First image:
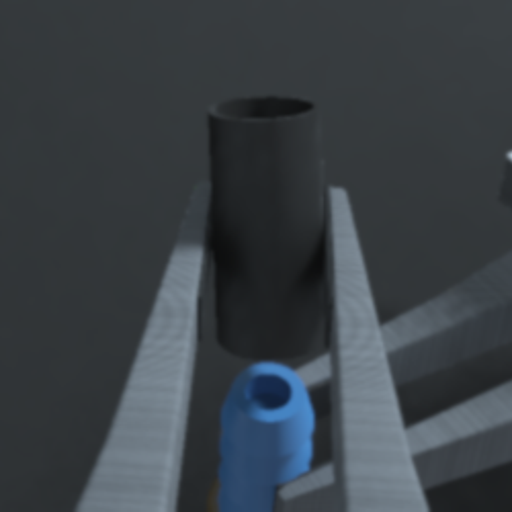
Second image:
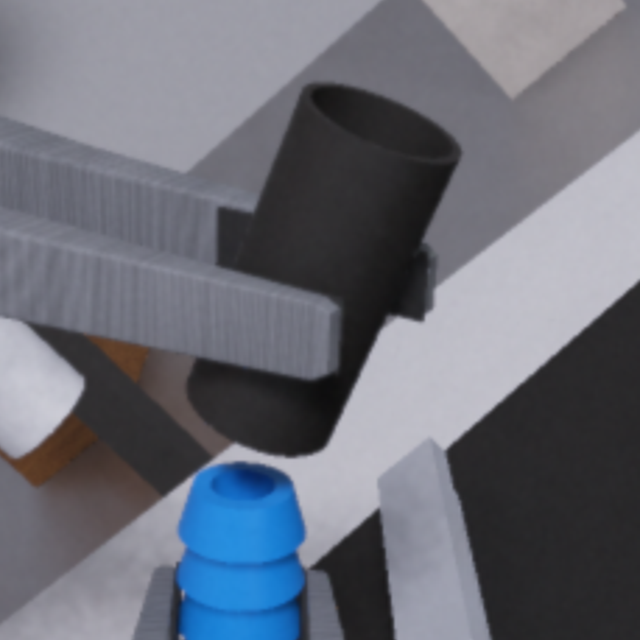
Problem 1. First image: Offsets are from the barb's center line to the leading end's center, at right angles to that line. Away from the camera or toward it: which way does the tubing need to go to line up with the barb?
toward
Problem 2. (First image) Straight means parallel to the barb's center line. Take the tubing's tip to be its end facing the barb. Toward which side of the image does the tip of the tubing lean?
Right
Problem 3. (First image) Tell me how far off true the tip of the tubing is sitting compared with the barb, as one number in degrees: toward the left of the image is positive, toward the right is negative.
-4.8°
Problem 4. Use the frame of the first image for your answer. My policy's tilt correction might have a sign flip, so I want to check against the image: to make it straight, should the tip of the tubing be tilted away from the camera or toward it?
The tip should be tilted away from the camera.
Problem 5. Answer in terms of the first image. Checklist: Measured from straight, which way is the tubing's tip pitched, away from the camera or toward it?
The tip is pitched 19.1° toward the camera.
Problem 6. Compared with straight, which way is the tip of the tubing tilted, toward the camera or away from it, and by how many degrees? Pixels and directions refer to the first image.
Toward the camera, 19.1°
